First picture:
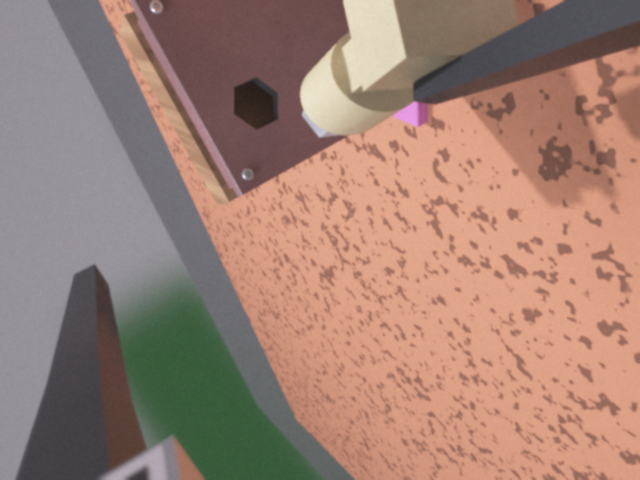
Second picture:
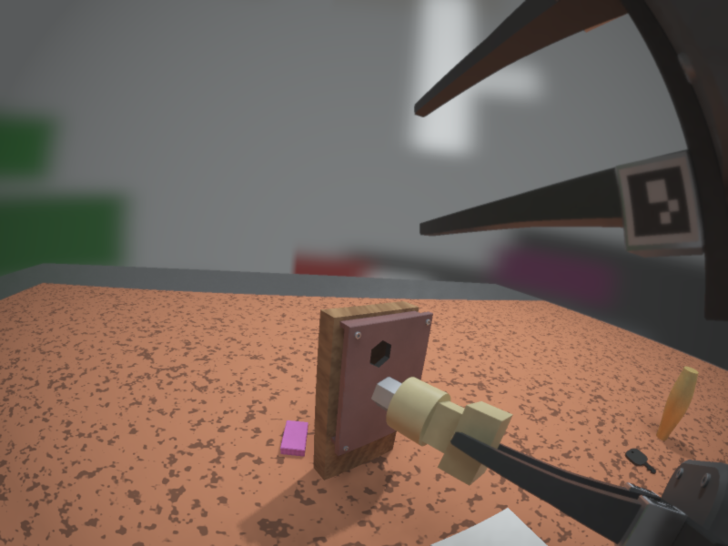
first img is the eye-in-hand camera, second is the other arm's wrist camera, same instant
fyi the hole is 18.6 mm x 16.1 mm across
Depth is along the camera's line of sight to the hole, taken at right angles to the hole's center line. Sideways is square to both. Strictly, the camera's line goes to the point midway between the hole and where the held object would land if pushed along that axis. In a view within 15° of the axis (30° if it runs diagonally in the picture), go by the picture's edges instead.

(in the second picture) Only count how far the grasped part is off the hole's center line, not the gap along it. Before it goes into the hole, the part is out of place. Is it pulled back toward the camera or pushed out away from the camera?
Pulled back
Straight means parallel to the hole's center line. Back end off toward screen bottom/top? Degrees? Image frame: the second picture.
Toward screen top, 3°
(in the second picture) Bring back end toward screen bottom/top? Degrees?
Toward screen bottom, 3°
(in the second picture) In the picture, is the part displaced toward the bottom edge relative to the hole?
Yes
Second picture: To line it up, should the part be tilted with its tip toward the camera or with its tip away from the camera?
Tilt it 4° with its tip away from the camera.
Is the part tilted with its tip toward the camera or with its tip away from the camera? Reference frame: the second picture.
It's tilted 4° with its tip toward the camera.
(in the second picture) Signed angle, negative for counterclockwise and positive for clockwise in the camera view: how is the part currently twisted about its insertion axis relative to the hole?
19°
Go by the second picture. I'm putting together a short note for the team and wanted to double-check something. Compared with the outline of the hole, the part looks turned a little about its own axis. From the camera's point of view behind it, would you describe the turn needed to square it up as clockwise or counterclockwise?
Counterclockwise
